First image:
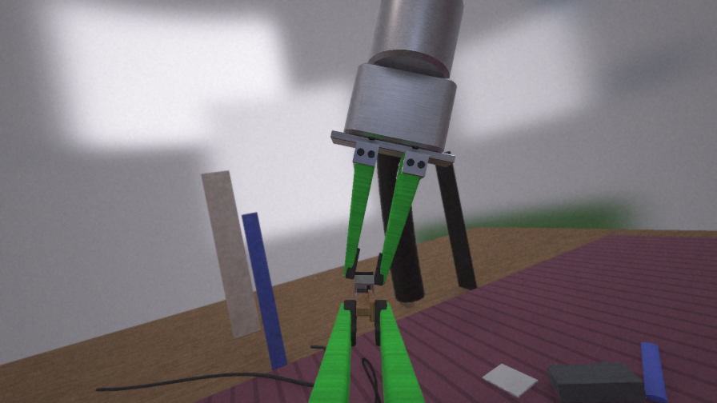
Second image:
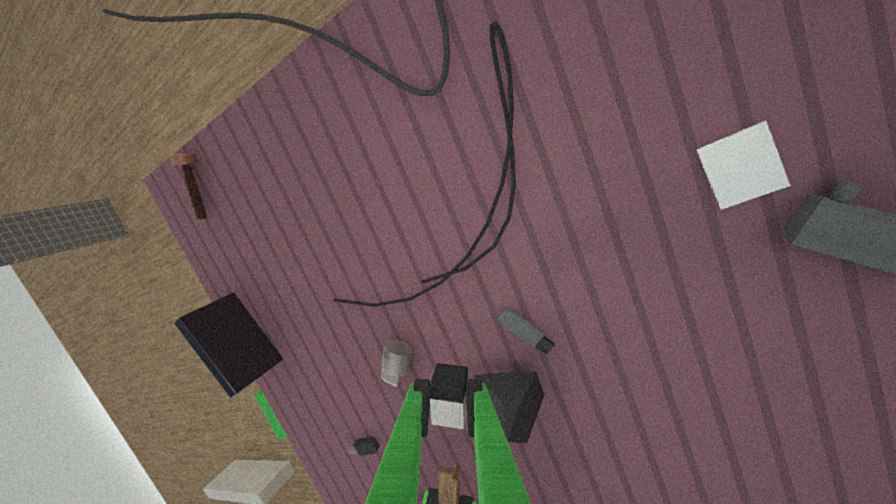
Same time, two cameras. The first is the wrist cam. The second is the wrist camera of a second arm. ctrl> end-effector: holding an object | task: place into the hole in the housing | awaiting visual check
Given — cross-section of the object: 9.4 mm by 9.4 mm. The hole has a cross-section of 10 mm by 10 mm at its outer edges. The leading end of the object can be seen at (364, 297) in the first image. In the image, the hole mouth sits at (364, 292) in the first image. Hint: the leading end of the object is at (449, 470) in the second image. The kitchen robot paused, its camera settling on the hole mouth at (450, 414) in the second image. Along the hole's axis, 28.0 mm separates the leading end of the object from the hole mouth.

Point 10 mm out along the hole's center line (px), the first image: (364, 298)
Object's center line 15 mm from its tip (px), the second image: (448, 496)
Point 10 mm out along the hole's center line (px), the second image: (451, 429)
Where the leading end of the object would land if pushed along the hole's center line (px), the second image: (447, 429)
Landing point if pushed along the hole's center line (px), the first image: (364, 281)
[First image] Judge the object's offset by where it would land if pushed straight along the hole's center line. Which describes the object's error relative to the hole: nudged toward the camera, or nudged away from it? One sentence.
It's nudged toward the camera.
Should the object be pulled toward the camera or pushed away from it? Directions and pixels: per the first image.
pushed
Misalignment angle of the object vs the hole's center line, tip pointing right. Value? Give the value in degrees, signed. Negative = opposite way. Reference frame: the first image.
-1
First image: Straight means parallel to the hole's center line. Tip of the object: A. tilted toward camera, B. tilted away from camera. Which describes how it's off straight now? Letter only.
B
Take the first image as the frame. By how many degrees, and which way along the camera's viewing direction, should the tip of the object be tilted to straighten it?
14° toward the camera
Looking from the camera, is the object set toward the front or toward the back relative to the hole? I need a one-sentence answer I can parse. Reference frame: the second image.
It is set toward the front.
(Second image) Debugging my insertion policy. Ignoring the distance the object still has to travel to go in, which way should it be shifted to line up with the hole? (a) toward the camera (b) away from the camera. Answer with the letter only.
b
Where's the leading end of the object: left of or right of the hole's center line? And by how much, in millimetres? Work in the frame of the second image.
Left, 1.7 mm
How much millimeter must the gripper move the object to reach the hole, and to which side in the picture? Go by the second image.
1.7 mm to the right
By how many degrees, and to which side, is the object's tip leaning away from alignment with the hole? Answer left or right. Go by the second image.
3 degrees, right
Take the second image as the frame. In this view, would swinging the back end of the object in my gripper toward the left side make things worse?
Yes
